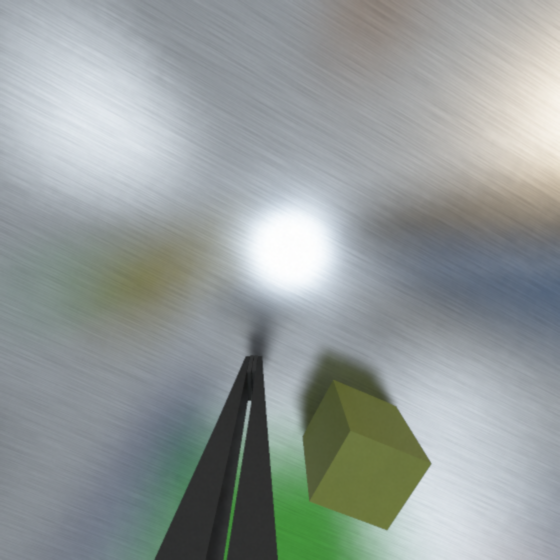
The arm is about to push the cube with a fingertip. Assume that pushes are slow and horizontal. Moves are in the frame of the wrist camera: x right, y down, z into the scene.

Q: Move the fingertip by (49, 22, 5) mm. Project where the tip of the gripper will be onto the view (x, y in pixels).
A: (342, 404)

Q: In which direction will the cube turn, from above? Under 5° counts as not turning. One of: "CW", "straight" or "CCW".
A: CW

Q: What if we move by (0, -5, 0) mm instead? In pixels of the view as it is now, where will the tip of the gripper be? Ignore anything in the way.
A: (254, 359)
